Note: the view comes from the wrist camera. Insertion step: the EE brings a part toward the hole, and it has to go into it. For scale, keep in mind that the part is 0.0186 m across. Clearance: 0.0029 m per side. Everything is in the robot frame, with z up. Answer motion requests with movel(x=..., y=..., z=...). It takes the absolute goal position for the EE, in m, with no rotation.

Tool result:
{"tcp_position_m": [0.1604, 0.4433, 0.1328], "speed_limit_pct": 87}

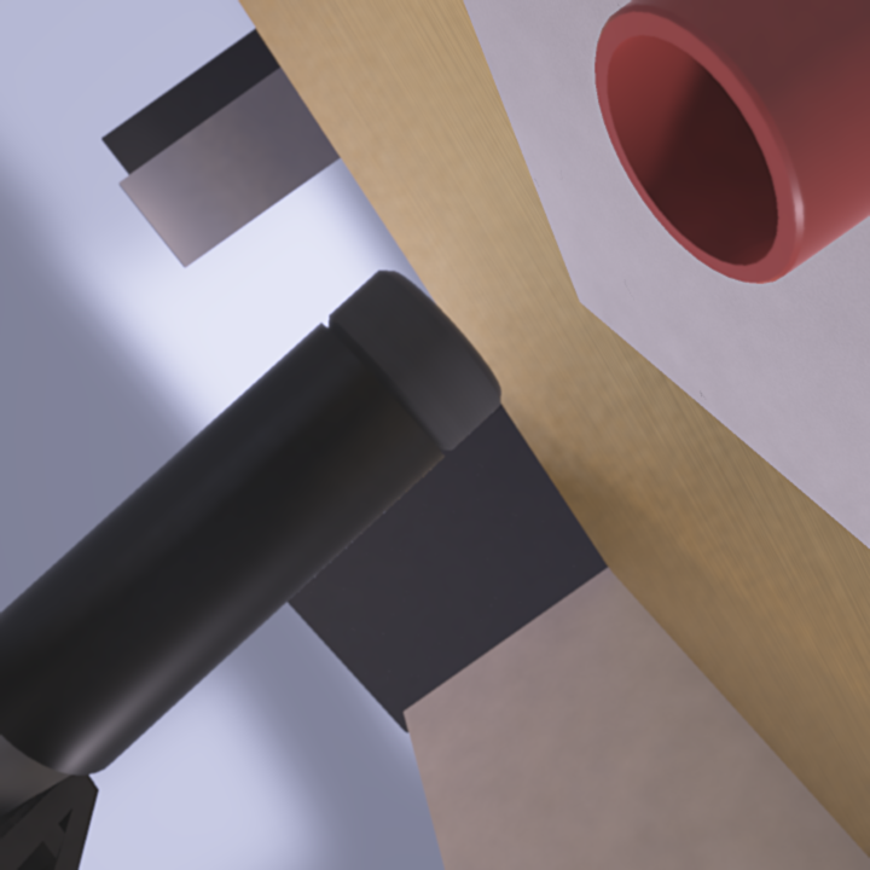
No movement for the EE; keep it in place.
movel(x=0.1604, y=0.4433, z=0.1328)
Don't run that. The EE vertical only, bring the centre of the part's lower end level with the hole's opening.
movel(x=0.1604, y=0.4433, z=0.1048)
